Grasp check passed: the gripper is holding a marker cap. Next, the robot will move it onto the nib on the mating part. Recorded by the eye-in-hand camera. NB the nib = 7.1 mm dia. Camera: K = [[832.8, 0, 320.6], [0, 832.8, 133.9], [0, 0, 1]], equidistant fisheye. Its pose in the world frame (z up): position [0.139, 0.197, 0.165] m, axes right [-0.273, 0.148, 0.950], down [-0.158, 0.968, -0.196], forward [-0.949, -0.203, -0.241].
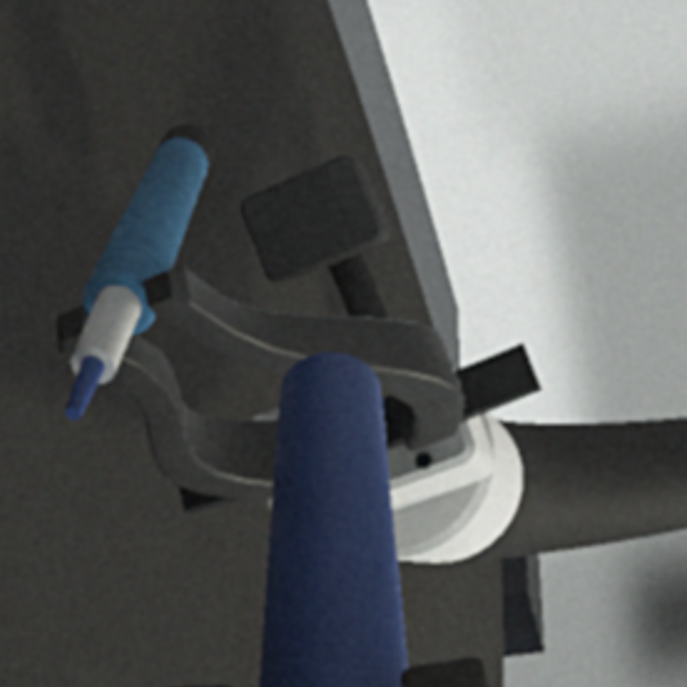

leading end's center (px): (330, 392)
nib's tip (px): (72, 413)
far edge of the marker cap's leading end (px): (318, 429)
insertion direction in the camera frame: [0.01, -0.33, 0.94]
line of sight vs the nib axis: 42°
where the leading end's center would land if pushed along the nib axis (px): (330, 380)
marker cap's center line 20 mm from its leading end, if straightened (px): (330, 509)

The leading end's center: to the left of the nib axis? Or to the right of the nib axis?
right

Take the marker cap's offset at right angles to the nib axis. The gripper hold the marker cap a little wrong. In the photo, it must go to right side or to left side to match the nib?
Left side

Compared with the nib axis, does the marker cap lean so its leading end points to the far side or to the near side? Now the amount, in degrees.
1° to the far side

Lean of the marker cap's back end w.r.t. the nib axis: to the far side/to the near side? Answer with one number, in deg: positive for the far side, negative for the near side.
-1

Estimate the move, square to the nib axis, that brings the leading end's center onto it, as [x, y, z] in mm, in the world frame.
[5.7, 0.7, -33.5]

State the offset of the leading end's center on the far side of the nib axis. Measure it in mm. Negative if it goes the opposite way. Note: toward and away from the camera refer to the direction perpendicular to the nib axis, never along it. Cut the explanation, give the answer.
-14.7

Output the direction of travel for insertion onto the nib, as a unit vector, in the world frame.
[-0.84, -0.51, -0.16]
